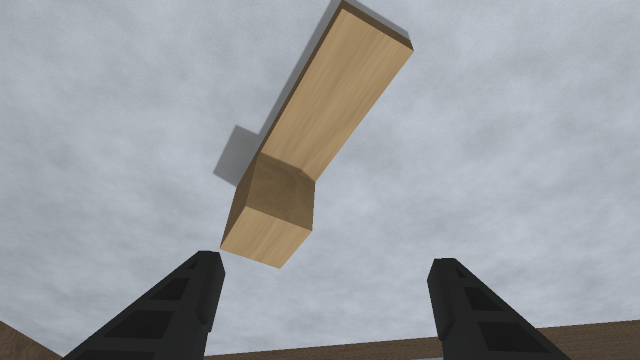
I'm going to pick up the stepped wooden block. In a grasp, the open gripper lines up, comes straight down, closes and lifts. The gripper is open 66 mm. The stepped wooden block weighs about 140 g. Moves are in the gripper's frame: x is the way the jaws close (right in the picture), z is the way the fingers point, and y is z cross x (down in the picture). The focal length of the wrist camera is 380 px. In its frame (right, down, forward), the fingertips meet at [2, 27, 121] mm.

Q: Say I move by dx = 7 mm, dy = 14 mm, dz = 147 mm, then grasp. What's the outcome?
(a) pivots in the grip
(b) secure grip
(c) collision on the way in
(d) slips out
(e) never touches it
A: a

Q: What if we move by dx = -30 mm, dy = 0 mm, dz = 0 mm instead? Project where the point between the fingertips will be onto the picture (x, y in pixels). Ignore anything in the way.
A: [233, 262]

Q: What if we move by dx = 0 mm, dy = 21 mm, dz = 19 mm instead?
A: [326, 255]

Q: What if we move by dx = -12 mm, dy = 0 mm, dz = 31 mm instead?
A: [294, 195]

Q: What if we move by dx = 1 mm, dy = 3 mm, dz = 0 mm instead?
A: [327, 271]
